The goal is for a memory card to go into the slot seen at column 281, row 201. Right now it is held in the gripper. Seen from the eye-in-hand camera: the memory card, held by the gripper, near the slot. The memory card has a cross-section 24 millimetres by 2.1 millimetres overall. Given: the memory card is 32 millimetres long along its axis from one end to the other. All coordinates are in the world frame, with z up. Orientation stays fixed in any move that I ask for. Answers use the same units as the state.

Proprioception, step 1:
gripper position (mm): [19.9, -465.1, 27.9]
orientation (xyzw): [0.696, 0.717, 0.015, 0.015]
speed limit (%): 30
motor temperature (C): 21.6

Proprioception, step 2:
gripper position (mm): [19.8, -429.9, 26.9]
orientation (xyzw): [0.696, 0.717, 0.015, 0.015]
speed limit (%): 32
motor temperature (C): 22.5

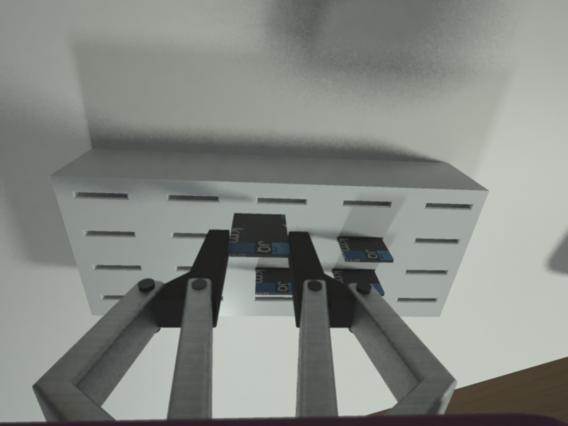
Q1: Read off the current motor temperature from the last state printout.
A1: 22.5 C
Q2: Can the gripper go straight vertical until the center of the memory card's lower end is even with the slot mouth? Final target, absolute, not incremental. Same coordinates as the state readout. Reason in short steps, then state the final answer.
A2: Now at [19.8, -429.9, 26.9]
Move by [0.0, 0.0, -11.1]
x: 19.8 + 0.0 = 19.8
y: -429.9 + 0.0 = -429.9
z: 26.9 - 11.1 = 15.8
=> [19.8, -429.9, 15.8]
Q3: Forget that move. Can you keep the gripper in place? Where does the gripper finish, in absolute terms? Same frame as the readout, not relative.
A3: [19.8, -429.9, 26.9]
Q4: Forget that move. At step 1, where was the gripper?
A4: [19.9, -465.1, 27.9]
